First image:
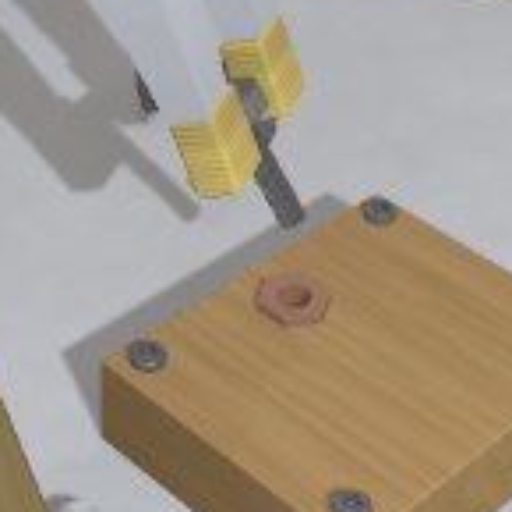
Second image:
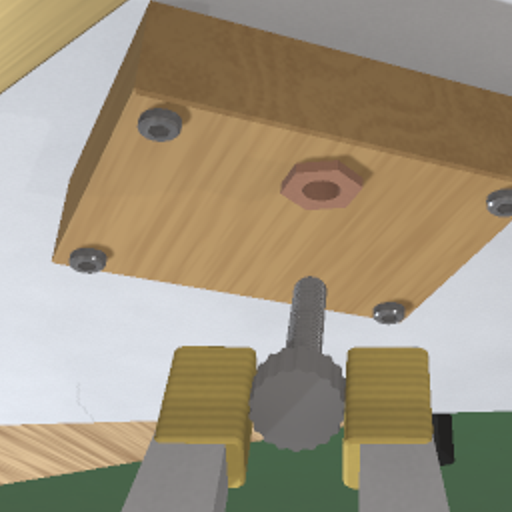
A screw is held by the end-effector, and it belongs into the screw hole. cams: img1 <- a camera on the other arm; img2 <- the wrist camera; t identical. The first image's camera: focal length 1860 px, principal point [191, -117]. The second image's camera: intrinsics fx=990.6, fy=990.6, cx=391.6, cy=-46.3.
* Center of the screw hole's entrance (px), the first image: [294, 296]
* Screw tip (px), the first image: [294, 221]
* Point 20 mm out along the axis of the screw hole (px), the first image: [299, 201]
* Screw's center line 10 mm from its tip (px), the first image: [267, 172]
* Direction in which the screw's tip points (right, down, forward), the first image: [0.47, 0.85, 0.24]
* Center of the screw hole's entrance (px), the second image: [321, 190]
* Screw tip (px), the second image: [310, 290]
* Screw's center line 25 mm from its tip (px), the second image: [297, 408]
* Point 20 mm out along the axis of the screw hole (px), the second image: [319, 312]
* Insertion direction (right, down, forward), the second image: [-0.03, -0.72, 0.69]
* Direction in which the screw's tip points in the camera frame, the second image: [-0.01, -0.26, 0.97]
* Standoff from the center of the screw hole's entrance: 16.8 mm
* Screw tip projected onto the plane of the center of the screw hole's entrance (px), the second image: [312, 189]
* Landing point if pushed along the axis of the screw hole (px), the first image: [289, 300]
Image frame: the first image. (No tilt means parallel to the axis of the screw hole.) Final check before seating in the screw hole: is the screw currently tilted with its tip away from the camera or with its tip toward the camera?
It is tilted with its tip 8.3° toward the camera.
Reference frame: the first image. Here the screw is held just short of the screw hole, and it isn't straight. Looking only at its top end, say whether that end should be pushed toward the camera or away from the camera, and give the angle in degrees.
Toward the camera, 8.3°
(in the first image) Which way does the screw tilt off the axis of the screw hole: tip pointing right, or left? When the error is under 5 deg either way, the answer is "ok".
Right
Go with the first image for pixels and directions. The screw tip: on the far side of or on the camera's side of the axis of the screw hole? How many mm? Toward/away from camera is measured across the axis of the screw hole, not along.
Camera's side, 1.2 mm
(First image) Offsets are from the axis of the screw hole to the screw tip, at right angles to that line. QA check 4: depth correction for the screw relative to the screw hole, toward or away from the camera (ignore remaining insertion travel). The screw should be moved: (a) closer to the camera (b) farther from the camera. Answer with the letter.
b
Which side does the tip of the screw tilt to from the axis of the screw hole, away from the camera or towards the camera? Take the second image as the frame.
Away
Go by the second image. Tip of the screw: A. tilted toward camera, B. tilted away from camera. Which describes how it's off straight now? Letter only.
B
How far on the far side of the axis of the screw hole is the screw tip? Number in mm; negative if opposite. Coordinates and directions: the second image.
-0.3
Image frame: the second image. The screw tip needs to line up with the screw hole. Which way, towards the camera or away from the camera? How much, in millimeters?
Away, 0.3 mm
